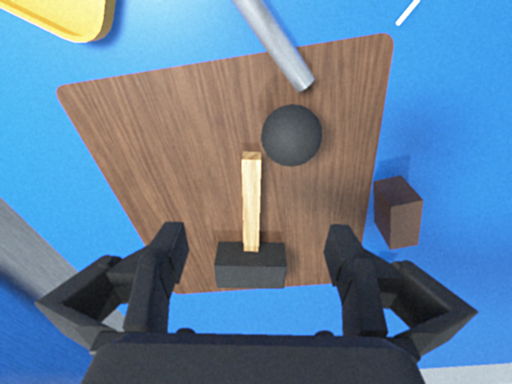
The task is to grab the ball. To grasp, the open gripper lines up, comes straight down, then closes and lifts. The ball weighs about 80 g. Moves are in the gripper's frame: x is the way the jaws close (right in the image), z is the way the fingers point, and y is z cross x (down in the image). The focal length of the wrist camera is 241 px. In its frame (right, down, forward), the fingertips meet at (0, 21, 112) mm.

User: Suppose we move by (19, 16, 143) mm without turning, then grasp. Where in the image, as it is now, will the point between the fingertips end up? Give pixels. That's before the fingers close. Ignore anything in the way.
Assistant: (277, 143)

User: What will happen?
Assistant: A finger hits the ball on the way in.

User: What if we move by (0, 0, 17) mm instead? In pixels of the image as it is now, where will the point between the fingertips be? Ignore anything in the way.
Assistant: (256, 214)

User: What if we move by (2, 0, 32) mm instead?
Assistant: (261, 197)

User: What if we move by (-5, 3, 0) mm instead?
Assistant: (245, 241)

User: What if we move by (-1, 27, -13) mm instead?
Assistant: (252, 295)
